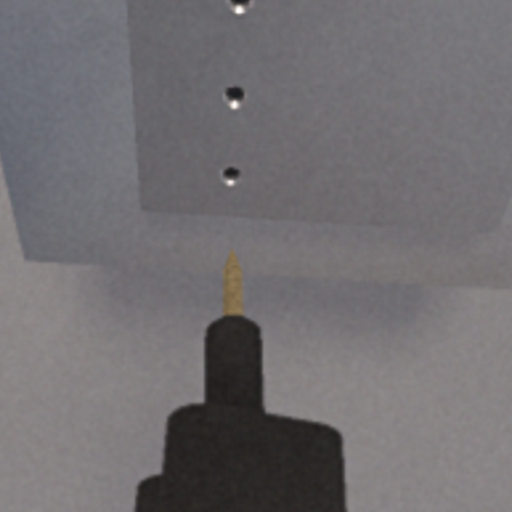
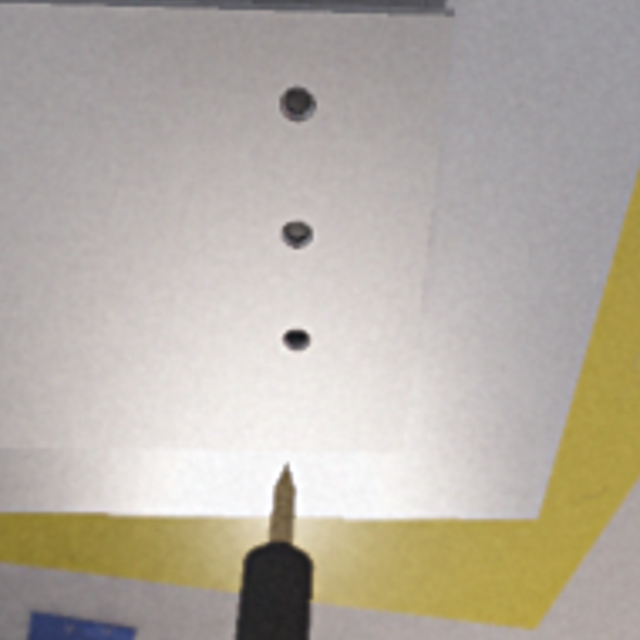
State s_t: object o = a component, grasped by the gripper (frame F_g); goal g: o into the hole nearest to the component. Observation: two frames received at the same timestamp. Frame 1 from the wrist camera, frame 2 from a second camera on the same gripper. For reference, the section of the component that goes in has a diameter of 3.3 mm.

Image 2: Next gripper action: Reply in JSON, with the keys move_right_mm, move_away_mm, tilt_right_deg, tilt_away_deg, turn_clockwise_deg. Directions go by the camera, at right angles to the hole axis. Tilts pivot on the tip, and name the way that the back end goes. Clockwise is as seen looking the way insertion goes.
{"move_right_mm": 0.7, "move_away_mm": -3.1, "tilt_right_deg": 3, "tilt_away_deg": 1, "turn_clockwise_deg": 0}
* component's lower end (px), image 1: (232, 250)
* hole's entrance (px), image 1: (235, 96)
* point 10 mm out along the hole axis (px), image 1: (233, 129)
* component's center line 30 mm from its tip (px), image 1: (234, 402)
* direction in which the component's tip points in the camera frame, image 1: [-0.05, -0.82, 0.56]
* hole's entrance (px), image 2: (297, 234)
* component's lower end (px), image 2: (287, 462)
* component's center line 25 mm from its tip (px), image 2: (274, 615)
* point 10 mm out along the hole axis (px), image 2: (296, 275)
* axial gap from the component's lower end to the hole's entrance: 44.9 mm
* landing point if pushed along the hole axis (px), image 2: (292, 251)
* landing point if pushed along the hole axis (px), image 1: (239, 83)
